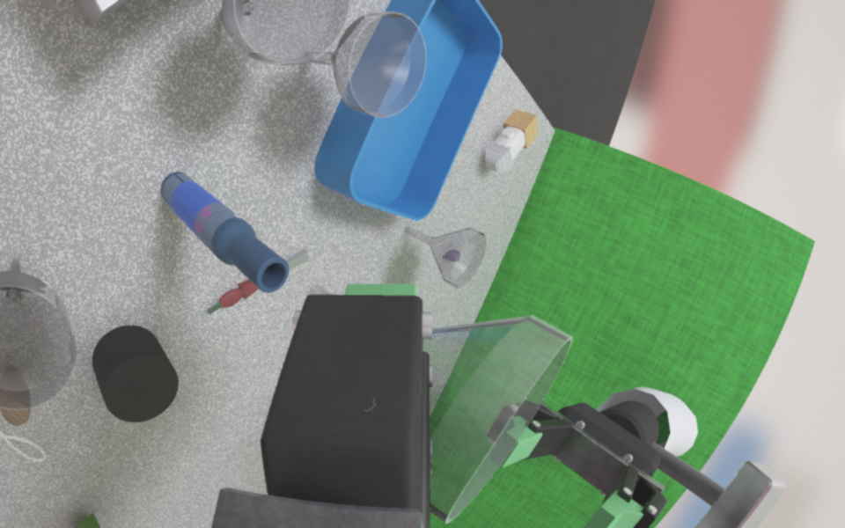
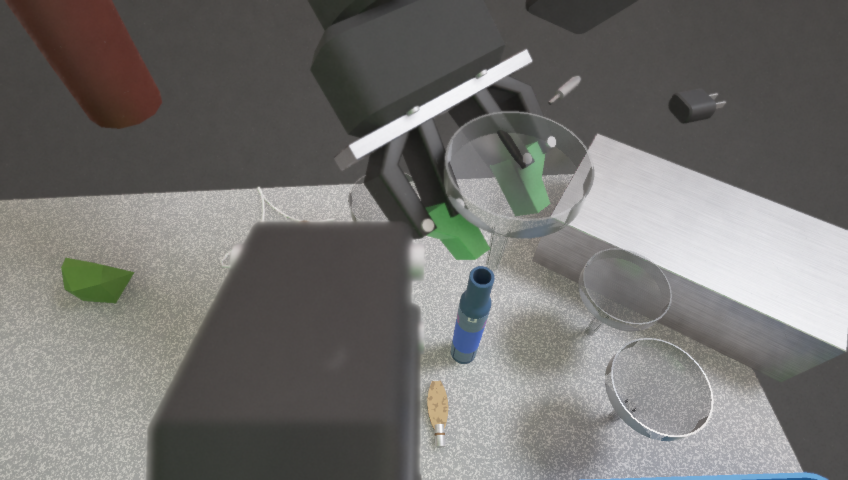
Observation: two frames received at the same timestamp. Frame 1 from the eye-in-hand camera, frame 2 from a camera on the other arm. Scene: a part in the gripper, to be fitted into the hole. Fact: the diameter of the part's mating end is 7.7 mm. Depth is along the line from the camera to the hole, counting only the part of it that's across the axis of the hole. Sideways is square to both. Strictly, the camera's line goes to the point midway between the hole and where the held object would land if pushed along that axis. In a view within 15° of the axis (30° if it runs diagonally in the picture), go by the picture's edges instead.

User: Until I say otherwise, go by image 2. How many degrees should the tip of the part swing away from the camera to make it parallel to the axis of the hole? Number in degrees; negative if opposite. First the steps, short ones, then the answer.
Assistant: If it were straight, the part would be seen about 33° from end-on
It's seen about 32° from end-on
Its tail end leans 33 - 32 = 1° toward the camera, so its tip points away from the camera
=> -1
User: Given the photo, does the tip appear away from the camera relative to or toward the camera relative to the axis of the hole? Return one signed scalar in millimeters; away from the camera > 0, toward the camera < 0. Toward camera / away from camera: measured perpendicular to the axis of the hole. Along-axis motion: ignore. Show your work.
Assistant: Image 2: tip at (492, 264), hole at (482, 276)
Image 1: tip at (314, 293), hole at (273, 275)
Let g be the gap along the axis, d the offset away from image 2's camera, and s the offset to the right in image 2
s ≈ 3.3 mm
In image 2 it looks 6.5 mm out along the axis: 0.52 g + 0.86 d - 0.01 s = 6.5
In image 1 it looks 13.0 mm out along the axis: 0.68 g - 0.72 d - 0.11 s = 13.0
Solving: g = 16.9 mm, d = -2.6 mm
=> -2.6
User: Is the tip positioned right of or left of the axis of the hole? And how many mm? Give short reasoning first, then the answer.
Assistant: Tip at (492, 264), hole at (482, 276)
Gap along the axis ≈ 16.9 mm
Pushed straight in, it lands at (487, 282)
Its miss has a component of 6.5 px right
Scale that way ≈ 2.0 px/mm
Offset = 6.5 / 2.0 = 3.2 mm
=> Right, 3.2 mm
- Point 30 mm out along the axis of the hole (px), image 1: (331, 322)
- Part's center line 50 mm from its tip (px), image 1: (445, 388)
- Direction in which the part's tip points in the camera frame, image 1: [-0.78, -0.42, 0.46]
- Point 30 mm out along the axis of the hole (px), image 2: (490, 243)
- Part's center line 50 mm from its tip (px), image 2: (509, 197)
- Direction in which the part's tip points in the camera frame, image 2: [-0.01, 0.56, 0.83]
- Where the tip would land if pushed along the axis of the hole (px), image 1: (283, 270)
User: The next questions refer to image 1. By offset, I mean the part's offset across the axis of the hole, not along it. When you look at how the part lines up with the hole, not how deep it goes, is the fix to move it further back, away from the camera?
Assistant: No
